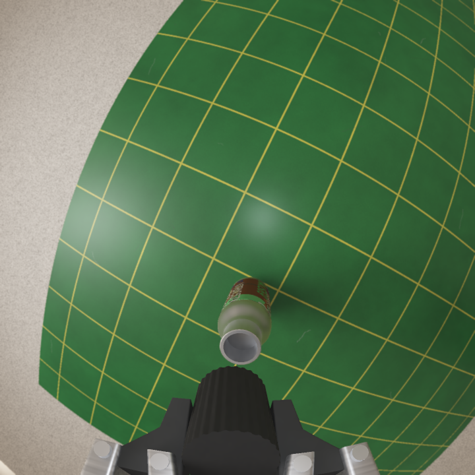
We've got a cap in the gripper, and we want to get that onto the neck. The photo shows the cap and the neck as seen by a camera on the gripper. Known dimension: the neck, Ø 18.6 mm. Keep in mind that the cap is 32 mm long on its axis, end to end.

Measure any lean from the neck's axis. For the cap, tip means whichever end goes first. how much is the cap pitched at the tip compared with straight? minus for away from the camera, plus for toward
-6°
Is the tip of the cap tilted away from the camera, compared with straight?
Yes
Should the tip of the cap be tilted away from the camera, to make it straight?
No
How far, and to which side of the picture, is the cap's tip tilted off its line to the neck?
5° to the left
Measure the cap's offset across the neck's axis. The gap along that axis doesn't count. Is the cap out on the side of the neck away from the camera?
Yes
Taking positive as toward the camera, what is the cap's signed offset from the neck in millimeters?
-1.5 mm
